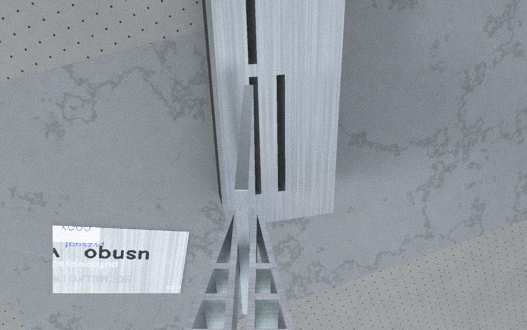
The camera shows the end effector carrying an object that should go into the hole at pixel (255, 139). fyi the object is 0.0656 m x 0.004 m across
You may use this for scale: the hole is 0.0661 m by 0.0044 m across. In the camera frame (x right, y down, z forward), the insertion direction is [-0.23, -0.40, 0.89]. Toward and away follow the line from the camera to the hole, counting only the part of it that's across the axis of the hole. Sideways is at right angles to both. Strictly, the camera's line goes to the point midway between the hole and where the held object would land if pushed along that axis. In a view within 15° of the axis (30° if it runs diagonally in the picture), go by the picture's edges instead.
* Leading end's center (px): [250, 147]
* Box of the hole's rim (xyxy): [248, 76, 261, 194]
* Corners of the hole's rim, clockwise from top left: [248, 77], [257, 76], [261, 193], [253, 194]
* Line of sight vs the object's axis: 35 degrees
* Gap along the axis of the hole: 17.2 mm
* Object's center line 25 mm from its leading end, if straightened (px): [261, 168]
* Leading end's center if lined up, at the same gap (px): [262, 151]

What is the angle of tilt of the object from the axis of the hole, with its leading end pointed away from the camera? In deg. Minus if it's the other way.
-7

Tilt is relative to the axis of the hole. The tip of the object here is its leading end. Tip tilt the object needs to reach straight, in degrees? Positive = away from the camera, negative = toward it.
+7°

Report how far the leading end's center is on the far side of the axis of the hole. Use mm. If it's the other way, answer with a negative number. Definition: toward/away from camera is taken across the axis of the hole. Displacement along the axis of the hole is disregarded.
-5.4

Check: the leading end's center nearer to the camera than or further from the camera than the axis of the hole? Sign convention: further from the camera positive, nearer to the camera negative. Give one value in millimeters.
-5.4

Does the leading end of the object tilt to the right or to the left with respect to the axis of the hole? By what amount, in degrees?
18 degrees right

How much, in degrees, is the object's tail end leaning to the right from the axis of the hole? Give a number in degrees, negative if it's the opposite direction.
-18
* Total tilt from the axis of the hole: 19 degrees
